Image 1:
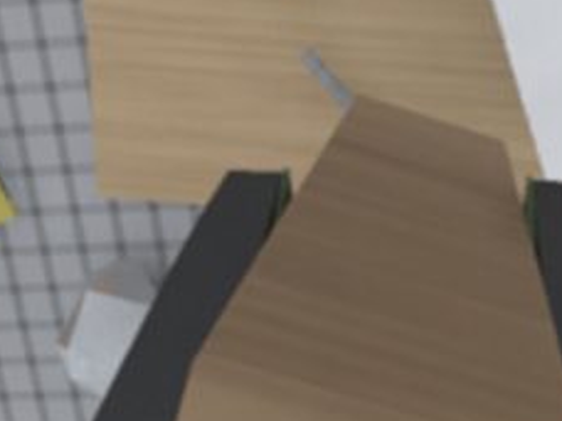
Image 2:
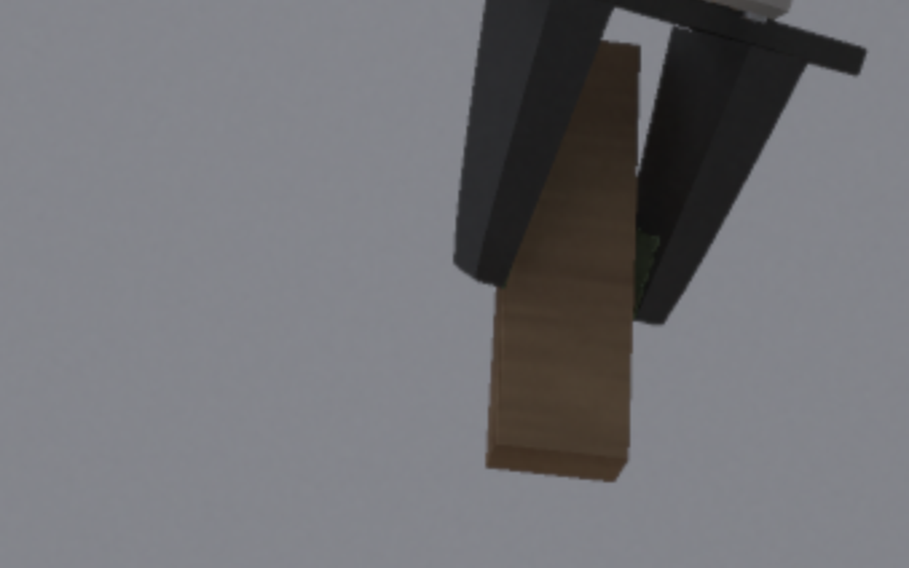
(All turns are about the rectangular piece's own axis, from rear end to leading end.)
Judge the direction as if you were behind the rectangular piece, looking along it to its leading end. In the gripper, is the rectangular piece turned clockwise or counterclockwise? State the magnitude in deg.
clockwise, 17°
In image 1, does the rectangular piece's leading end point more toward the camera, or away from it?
away
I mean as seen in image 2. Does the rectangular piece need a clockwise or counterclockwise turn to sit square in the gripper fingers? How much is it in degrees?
clockwise, 17°
